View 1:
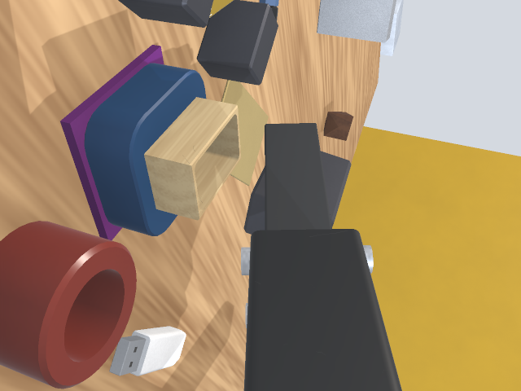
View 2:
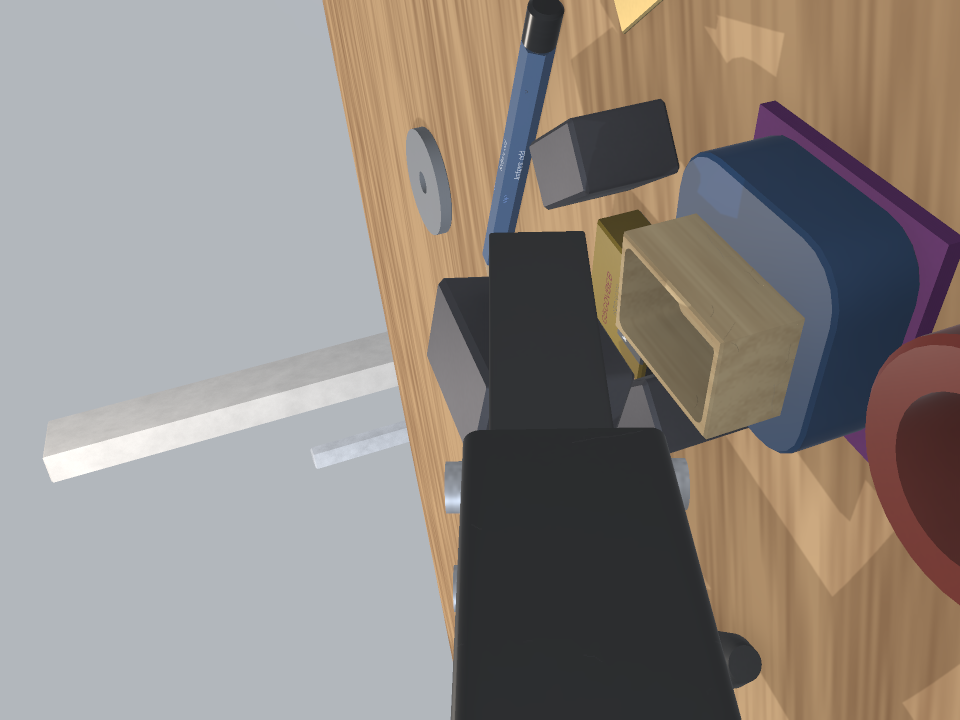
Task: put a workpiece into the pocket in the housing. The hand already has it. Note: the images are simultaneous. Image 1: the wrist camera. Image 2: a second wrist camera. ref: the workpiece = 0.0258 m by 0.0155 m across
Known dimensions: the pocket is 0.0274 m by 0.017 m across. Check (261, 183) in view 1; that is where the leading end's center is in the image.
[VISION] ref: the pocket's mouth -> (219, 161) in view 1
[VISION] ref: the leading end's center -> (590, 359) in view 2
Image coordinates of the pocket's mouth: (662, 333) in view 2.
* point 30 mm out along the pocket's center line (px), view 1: (319, 184)
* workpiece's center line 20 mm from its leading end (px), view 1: (329, 206)
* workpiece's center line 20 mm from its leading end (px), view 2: (466, 368)
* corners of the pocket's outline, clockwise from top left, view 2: (625, 243), (715, 344), (700, 427), (618, 324)
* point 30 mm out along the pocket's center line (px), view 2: (487, 383)
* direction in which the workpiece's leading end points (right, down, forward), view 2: [0.94, -0.07, 0.33]
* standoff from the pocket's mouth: 14.1 mm
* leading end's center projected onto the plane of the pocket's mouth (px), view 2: (672, 336)
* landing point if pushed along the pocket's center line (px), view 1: (215, 172)

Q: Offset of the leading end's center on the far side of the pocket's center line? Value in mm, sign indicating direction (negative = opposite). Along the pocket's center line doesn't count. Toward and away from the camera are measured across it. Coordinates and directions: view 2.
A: -3.2

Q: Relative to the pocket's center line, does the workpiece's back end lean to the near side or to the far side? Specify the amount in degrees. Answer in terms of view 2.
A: near side, 5.3°

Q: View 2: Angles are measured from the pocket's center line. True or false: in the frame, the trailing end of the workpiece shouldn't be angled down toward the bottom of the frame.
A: False

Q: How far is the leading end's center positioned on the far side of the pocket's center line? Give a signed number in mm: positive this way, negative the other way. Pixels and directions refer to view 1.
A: -1.0

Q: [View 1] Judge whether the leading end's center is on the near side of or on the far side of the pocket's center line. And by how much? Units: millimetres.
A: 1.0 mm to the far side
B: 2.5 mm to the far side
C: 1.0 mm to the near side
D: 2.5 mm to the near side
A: C
